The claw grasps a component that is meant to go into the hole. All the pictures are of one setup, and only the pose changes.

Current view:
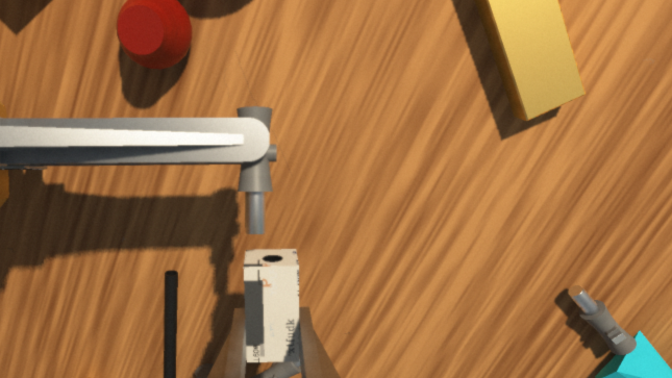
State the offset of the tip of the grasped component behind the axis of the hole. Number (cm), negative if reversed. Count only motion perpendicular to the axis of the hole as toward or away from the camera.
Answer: -0.35
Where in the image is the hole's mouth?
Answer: (272, 258)
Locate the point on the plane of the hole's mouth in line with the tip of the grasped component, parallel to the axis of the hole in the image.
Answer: (256, 262)
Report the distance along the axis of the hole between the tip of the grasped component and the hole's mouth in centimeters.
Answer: 1.03 cm

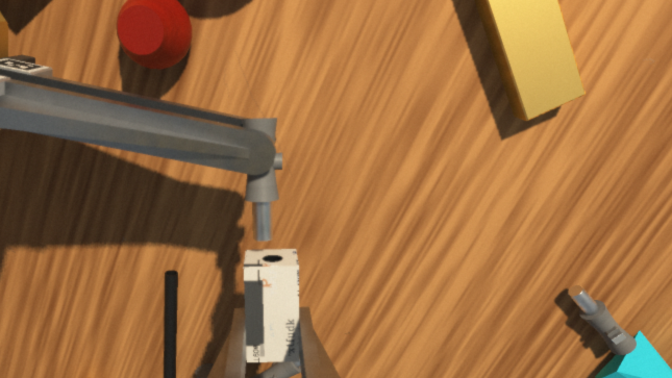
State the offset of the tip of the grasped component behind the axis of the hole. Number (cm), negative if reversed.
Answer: 0.19
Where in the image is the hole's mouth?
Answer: (272, 258)
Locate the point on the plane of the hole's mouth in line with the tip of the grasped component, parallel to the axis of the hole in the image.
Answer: (263, 256)
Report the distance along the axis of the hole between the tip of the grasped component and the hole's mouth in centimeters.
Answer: 0.66 cm

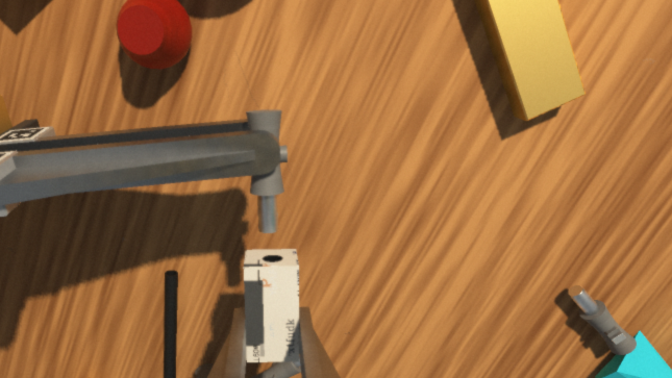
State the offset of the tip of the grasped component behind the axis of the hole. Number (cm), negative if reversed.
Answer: 0.42
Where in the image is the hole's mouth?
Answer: (272, 258)
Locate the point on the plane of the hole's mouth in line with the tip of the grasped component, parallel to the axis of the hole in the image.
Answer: (269, 254)
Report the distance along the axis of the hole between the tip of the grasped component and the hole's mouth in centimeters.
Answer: 0.89 cm

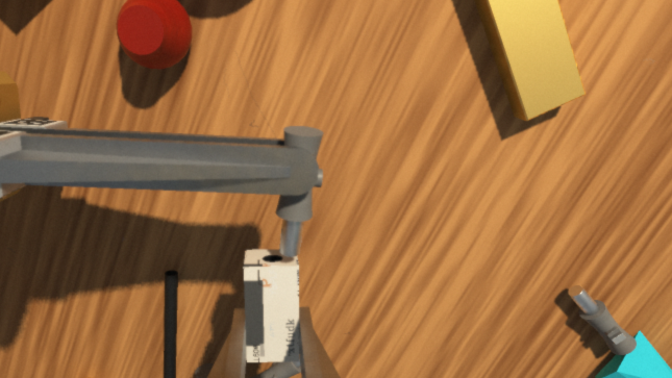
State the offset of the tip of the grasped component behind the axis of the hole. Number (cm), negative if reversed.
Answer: -0.62
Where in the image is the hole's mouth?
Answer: (272, 258)
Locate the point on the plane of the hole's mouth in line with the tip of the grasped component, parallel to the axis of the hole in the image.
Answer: (289, 265)
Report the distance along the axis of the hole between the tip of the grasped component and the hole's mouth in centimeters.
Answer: 0.46 cm

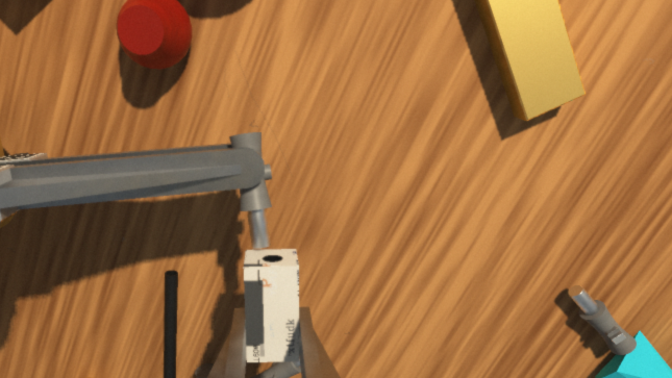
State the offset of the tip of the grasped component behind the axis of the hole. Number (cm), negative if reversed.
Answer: 0.99
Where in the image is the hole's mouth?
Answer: (272, 258)
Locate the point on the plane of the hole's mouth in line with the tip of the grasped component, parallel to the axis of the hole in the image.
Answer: (261, 249)
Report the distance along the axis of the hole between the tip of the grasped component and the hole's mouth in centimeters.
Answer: 0.09 cm

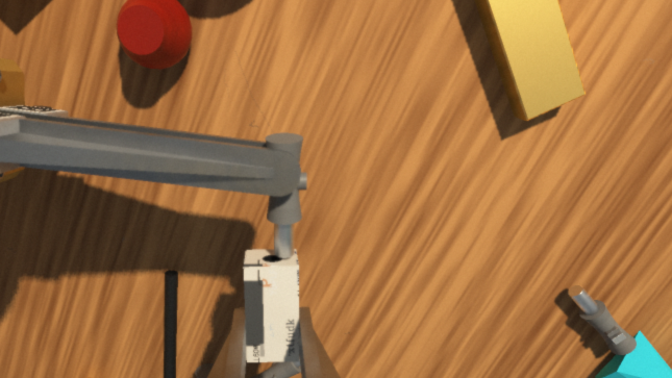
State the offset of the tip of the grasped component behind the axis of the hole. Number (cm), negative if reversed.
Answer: 0.01
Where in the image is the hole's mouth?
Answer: (272, 258)
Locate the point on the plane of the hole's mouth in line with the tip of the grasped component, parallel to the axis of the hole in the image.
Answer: (284, 258)
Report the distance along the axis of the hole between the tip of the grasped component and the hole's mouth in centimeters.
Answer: 0.18 cm
